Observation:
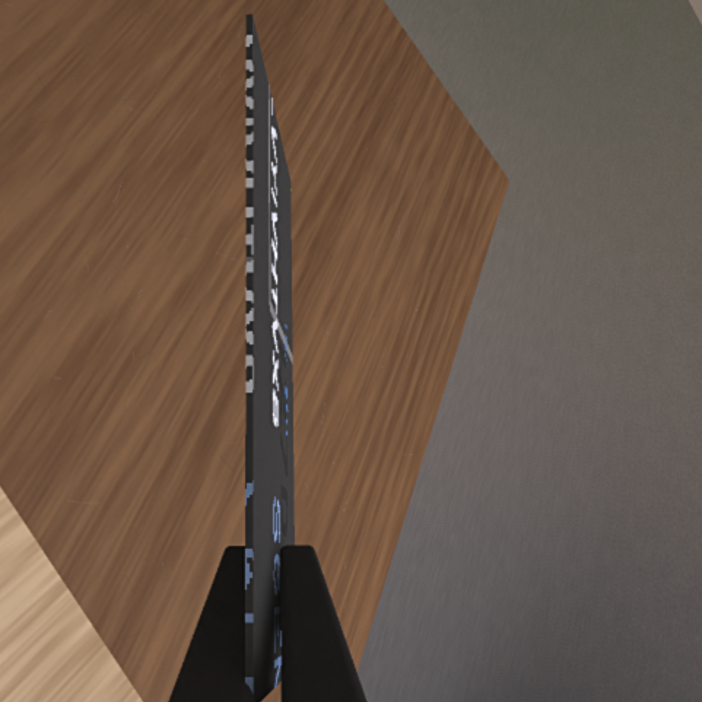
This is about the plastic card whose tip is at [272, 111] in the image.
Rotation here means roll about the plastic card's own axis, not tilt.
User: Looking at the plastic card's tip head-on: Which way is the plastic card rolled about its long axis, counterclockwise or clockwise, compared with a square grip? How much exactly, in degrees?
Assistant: Clockwise, 6°

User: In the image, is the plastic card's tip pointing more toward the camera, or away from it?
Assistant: Away
